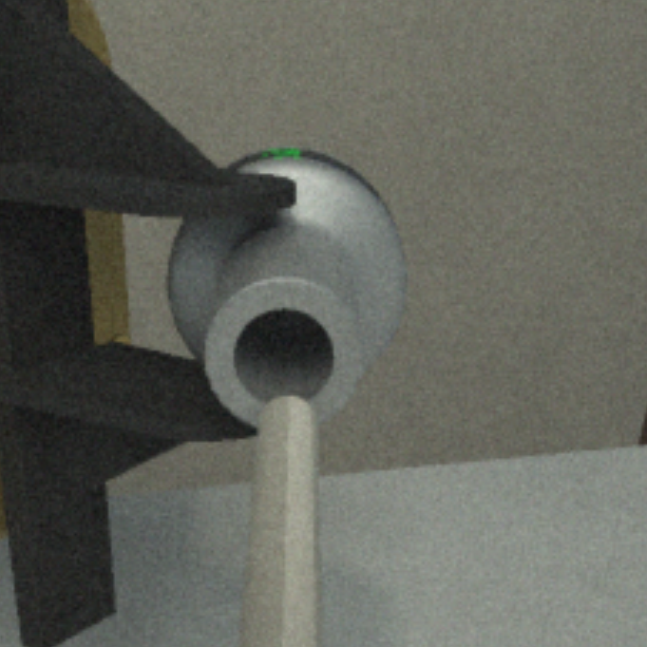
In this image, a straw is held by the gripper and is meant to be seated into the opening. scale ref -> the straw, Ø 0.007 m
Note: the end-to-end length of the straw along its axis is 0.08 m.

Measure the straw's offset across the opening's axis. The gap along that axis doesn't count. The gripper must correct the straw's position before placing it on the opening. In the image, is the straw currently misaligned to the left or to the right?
To the right
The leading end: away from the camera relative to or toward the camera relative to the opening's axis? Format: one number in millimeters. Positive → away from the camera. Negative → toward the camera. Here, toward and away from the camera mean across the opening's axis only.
+7.9
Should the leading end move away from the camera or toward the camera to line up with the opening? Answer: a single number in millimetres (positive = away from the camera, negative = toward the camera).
-7.9
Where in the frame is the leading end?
[287, 423]
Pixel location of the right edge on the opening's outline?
[334, 359]
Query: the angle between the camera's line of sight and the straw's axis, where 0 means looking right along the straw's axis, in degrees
22 degrees
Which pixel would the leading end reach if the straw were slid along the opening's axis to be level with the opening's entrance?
[287, 423]
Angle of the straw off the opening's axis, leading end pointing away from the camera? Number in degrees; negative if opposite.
-2
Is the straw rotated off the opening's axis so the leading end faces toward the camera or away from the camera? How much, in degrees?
Toward, 2 degrees
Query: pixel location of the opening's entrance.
[283, 358]
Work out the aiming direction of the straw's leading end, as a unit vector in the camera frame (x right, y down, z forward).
[0.04, -0.48, 0.88]
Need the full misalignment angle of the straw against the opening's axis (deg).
2 degrees
